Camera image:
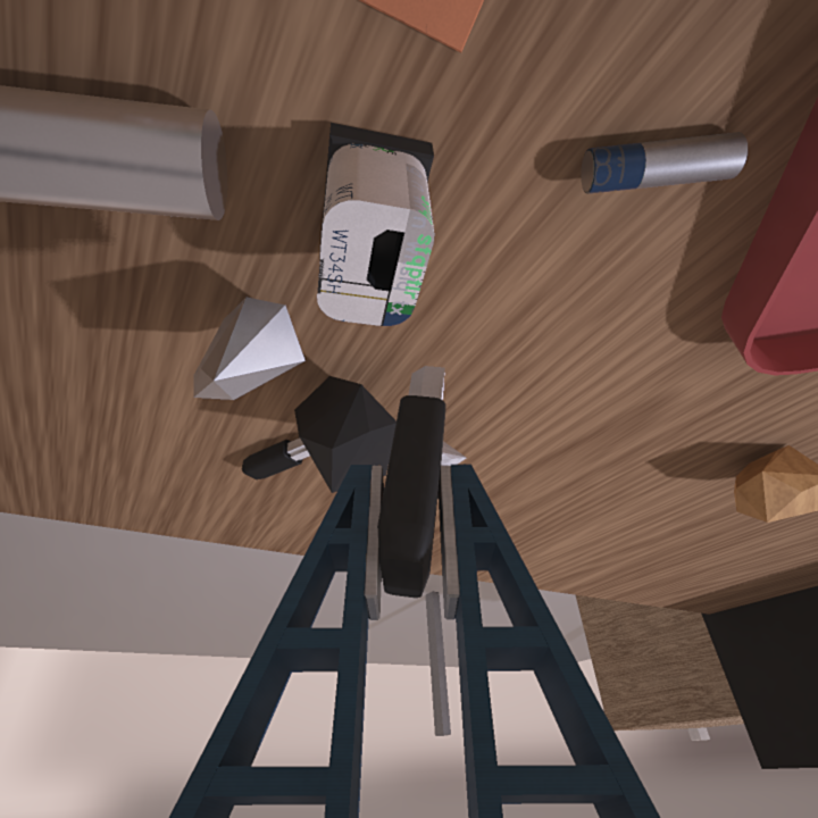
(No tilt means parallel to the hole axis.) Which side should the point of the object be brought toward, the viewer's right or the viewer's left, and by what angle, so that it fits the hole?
The viewer's left, 10.1°
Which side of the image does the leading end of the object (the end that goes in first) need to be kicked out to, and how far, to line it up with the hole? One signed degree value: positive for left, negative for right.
10.1°
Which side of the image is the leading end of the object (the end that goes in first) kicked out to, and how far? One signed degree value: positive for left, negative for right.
-10.1°
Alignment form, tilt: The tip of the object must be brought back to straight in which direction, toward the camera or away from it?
The tip must be brought back 2.0° toward the camera.
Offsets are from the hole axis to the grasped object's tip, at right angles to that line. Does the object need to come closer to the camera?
Yes.
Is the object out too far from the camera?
Yes
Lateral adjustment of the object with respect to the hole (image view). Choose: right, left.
Left
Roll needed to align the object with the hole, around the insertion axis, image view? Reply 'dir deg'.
cw 12.8
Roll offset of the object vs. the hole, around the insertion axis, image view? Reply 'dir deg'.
ccw 12.8
